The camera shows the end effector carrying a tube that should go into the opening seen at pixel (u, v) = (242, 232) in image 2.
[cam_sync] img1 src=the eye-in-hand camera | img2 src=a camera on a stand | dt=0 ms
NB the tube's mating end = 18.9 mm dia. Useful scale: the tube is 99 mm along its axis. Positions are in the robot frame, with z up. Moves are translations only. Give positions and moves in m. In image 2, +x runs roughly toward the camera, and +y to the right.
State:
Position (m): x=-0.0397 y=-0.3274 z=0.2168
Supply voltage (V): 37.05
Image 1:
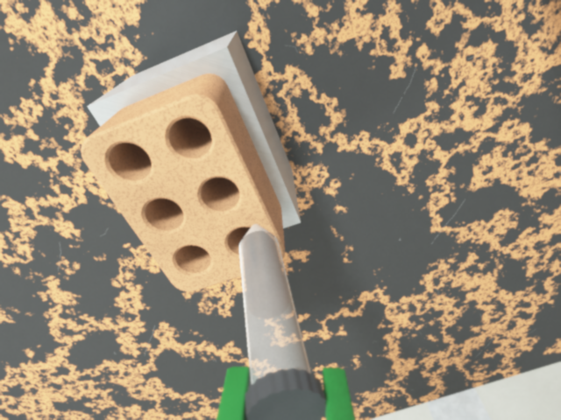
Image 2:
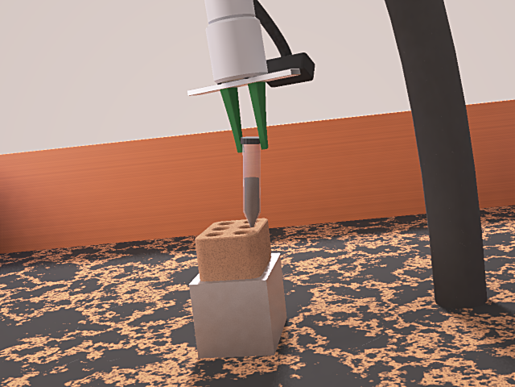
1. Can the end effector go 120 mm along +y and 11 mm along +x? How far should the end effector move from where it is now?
x=0.0110 y=0.1200 z=0.0000
